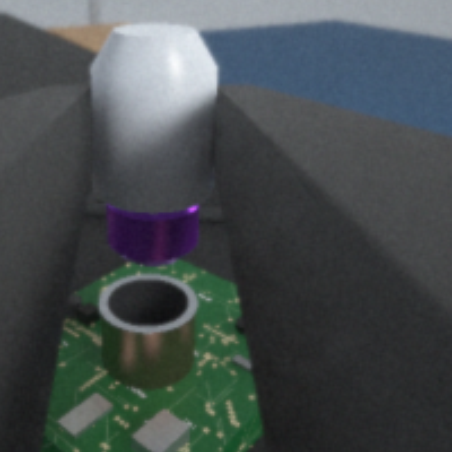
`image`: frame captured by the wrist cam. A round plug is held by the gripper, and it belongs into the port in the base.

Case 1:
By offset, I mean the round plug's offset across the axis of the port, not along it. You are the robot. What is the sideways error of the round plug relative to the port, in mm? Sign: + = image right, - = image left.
+1 mm
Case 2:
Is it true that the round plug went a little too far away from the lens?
No
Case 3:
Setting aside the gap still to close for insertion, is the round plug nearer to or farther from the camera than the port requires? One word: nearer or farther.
nearer
